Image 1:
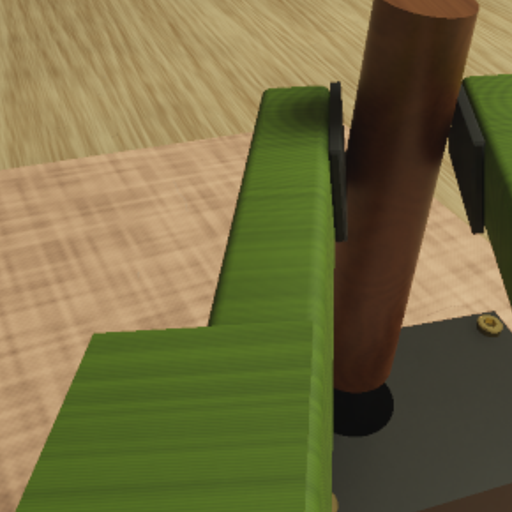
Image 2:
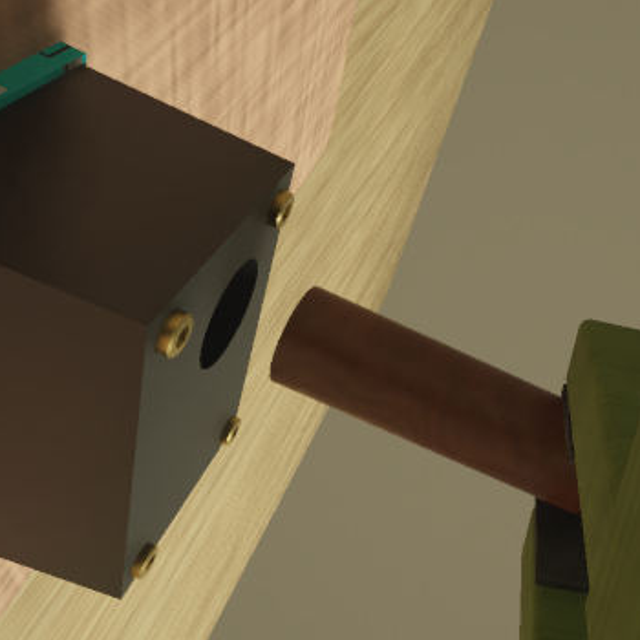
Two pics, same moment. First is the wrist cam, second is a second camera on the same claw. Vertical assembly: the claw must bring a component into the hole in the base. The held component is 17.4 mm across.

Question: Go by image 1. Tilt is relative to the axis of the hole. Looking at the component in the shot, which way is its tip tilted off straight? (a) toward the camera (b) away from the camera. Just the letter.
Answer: b

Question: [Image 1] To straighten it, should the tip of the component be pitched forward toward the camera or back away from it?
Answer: The tip should be pitched forward toward the camera.
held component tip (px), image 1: (351, 357)
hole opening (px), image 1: (348, 397)
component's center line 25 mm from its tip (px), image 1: (370, 265)
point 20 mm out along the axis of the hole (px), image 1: (364, 323)
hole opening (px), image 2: (230, 314)
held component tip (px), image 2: (295, 333)
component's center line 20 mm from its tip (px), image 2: (407, 383)
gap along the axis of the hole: 10.6 mm
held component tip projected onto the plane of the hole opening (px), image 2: (233, 307)
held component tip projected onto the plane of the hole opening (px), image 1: (343, 395)

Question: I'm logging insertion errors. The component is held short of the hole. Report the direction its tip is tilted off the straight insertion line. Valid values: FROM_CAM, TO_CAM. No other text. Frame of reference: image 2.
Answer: FROM_CAM

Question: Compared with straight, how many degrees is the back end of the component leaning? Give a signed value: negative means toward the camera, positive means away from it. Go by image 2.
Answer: -4°
